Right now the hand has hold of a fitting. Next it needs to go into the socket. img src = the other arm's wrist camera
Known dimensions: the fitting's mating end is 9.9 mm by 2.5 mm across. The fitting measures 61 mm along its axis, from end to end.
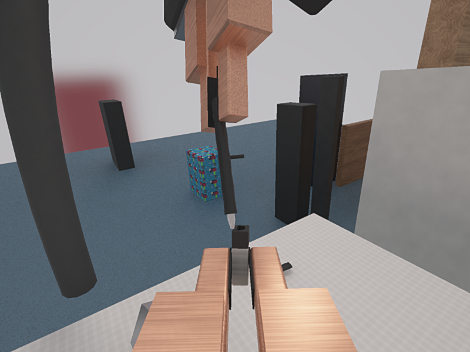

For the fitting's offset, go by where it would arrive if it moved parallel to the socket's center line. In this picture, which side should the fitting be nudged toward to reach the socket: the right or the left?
It should be nudged toward the right.
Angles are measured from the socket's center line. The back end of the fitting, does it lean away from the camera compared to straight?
Yes
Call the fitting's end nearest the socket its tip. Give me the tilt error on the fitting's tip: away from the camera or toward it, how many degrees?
Toward the camera, 8°
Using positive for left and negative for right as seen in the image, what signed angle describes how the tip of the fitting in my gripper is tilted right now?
-7°
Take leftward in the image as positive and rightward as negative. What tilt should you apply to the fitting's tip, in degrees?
7°
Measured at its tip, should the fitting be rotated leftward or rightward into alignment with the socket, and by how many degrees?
Leftward, 7°
